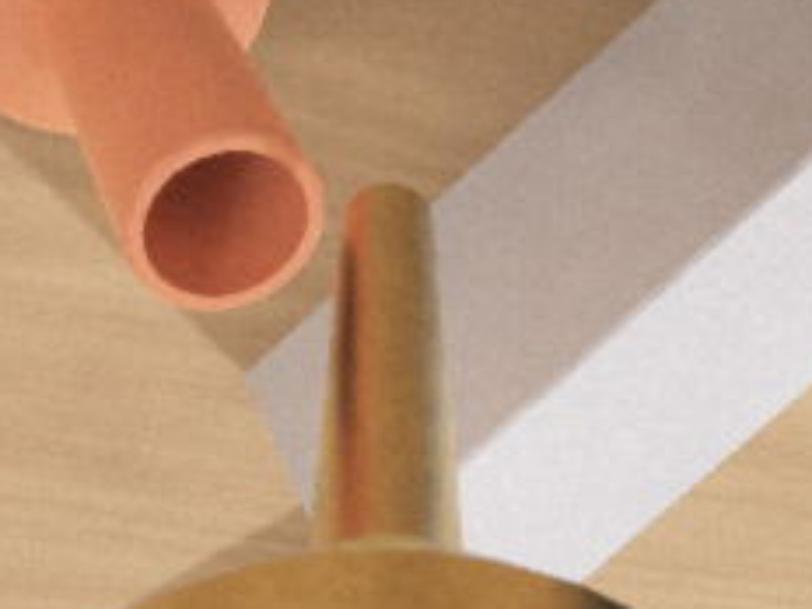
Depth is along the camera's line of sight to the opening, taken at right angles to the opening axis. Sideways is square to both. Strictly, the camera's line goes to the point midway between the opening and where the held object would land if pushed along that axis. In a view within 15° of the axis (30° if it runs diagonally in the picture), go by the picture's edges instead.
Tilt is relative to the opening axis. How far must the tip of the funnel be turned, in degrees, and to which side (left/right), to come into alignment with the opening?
14 degrees, left
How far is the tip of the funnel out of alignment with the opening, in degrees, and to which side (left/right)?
14 degrees, right
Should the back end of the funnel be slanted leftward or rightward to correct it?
It should be slanted rightward.
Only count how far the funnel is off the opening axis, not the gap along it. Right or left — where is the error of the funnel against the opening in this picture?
Right
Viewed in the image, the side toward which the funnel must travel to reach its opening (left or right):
Left
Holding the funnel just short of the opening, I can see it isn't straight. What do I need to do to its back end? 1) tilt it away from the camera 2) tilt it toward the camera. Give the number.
1
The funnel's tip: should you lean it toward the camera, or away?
toward
